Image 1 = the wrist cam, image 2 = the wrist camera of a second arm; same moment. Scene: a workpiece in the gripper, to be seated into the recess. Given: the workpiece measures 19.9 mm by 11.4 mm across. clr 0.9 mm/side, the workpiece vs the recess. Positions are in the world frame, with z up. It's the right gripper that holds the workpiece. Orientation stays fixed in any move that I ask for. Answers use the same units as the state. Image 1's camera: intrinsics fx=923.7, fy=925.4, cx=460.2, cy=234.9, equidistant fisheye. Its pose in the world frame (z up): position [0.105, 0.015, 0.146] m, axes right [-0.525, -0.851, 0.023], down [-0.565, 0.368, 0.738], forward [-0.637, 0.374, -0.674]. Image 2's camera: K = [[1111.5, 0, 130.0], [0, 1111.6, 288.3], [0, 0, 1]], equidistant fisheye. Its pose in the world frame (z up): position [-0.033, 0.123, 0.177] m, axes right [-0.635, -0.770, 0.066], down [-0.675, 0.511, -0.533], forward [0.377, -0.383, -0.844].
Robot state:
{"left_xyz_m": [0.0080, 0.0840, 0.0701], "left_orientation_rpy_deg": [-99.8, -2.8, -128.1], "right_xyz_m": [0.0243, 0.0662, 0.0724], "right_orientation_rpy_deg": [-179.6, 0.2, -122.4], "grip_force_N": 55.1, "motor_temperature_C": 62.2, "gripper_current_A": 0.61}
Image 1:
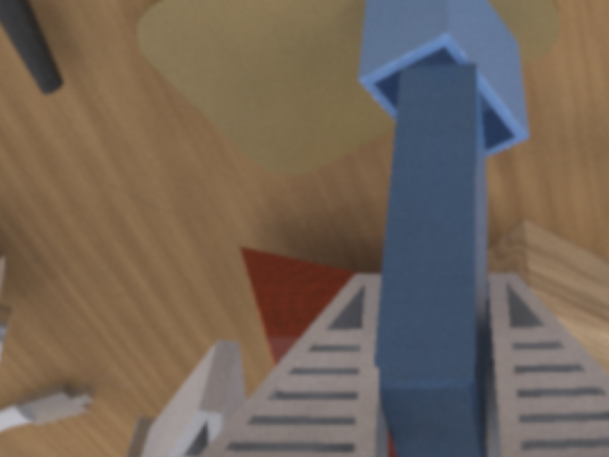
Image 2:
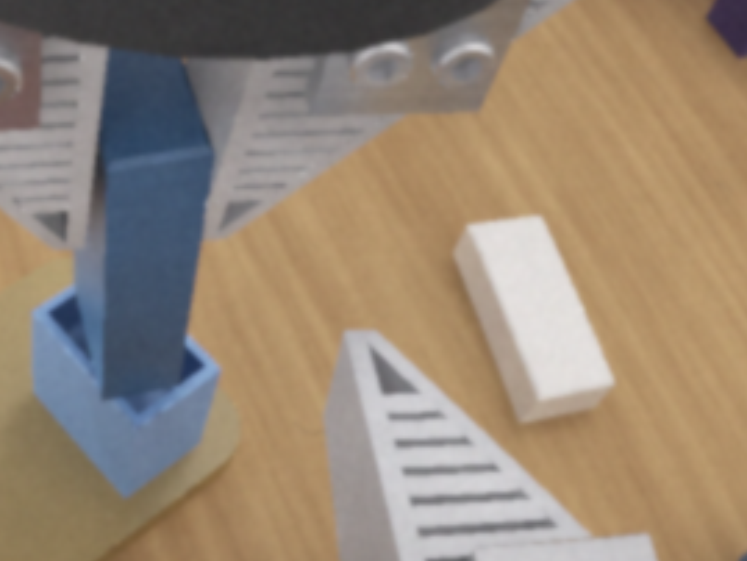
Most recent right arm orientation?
[-179.6, 0.2, -122.4]
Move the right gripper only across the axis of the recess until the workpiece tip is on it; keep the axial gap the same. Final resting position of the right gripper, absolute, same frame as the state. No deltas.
[0.0241, 0.0662, 0.0724]
